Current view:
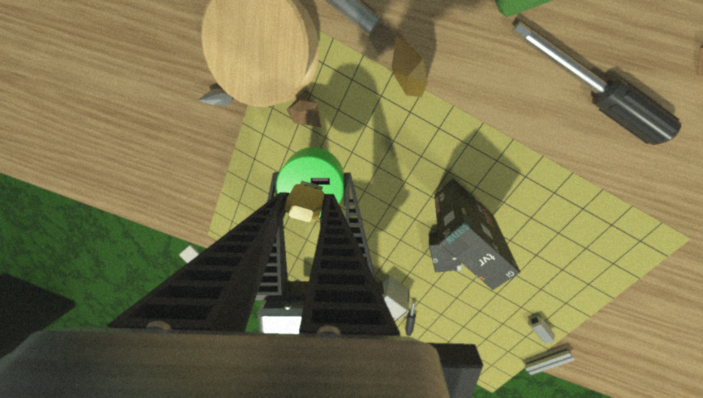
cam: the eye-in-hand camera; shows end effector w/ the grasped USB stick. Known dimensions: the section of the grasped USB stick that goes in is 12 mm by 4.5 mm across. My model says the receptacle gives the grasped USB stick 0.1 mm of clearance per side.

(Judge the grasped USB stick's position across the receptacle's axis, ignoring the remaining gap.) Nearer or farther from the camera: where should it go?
farther
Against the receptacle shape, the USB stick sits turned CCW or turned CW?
CW
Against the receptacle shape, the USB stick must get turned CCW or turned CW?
CCW
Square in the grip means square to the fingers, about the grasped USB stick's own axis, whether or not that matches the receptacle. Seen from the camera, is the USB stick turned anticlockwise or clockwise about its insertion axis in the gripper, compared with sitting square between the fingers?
Clockwise
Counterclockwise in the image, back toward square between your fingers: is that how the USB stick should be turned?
Yes
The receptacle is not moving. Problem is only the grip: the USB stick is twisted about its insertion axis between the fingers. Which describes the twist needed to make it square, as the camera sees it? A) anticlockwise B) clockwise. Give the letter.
A
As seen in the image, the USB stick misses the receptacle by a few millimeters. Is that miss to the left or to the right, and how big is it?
To the left, 3.8 mm
